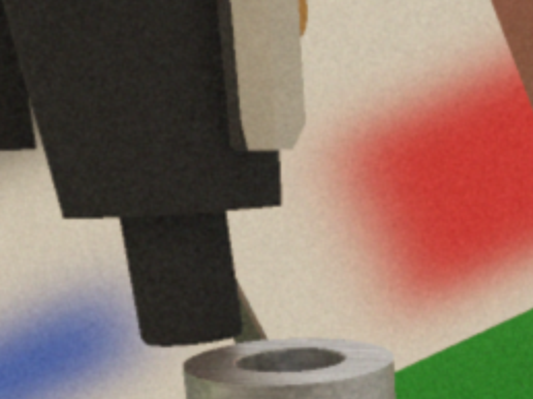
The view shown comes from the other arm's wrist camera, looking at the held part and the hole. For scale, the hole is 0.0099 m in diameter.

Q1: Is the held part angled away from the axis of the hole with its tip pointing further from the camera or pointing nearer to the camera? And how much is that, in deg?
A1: Nearer, 2°

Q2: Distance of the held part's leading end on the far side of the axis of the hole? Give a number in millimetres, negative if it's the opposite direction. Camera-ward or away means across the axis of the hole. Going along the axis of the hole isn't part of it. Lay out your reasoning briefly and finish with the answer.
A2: Tip at (193, 337), hole at (290, 359)
Gap along the axis ≈ 1.3 mm
Pushed straight in, it lands at (195, 351)
Its miss has a component of 13.5 px further from the camera
Scale that way ≈ 2.31 px/mm
Offset = 13.5 / 2.31 = 5.8 mm
So: +5.8

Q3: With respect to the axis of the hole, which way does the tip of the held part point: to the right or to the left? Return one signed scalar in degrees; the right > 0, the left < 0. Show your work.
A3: Tip at (193, 337)
20 mm back along its center line: (156, 109)
If it were straight, that would be at (167, 108)
The difference has a component of 11.2 px to the left
At about 12.08 px/mm, that's 11.2 / 12.08 = 0.9 mm
Its back end leans asin(0.9 / 20) = 3° that way, so its tip points to the right
So: +3

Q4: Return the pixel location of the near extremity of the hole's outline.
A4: (294, 371)

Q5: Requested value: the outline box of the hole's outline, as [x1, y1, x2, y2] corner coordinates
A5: [234, 347, 344, 372]

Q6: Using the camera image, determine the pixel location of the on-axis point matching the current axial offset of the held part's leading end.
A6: (289, 345)

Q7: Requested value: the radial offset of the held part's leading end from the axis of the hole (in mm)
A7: 10.3 mm
